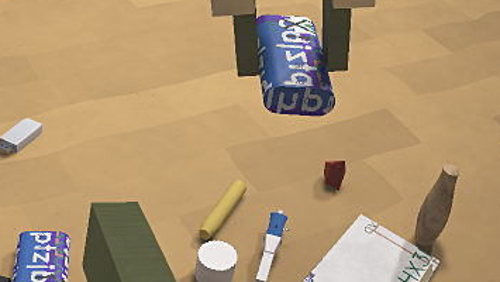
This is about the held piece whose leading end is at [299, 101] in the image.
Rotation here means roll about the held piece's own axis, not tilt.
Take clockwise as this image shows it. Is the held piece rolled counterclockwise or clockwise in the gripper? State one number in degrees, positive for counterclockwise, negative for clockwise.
-9
